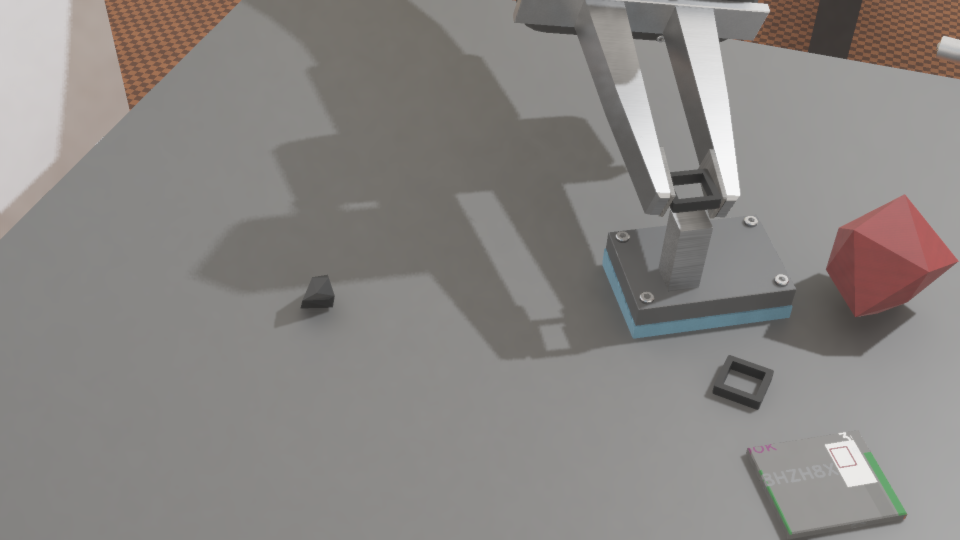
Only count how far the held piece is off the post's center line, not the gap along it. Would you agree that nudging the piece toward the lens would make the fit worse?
No
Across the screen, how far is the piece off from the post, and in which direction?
3.0 mm to the left
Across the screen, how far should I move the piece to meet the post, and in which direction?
3.0 mm to the right
